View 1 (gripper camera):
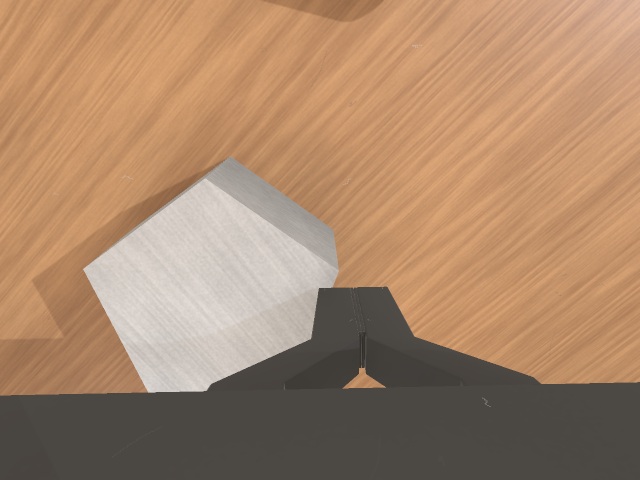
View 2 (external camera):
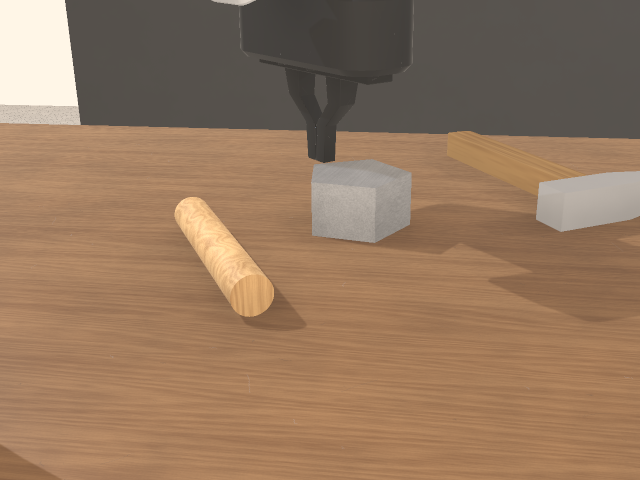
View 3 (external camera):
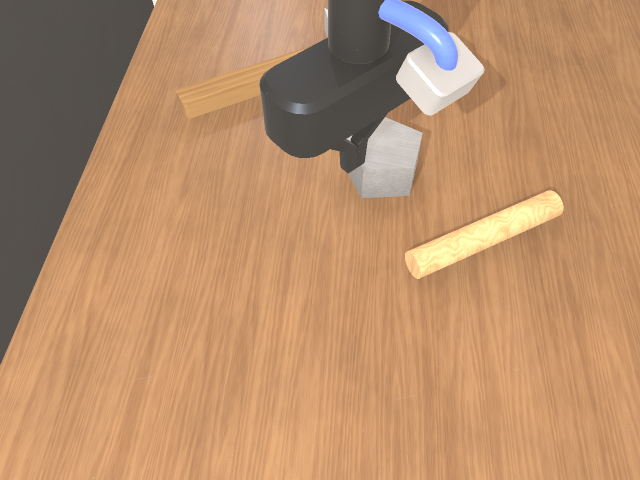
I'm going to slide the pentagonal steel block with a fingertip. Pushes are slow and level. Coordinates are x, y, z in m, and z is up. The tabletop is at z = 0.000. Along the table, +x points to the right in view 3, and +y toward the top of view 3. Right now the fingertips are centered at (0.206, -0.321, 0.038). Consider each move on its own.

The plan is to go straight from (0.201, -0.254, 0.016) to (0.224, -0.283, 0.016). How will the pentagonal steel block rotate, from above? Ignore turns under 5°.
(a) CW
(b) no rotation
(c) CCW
b

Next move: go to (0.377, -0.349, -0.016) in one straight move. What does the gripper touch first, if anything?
The pentagonal steel block

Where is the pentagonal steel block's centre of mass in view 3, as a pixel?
(383, 158)
